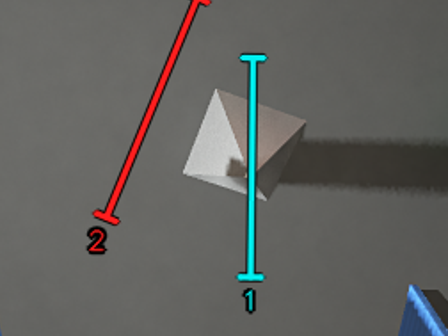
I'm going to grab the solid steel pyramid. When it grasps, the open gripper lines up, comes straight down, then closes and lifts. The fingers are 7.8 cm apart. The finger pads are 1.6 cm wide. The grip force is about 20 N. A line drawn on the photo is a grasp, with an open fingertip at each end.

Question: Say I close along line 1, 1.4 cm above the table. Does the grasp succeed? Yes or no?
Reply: No
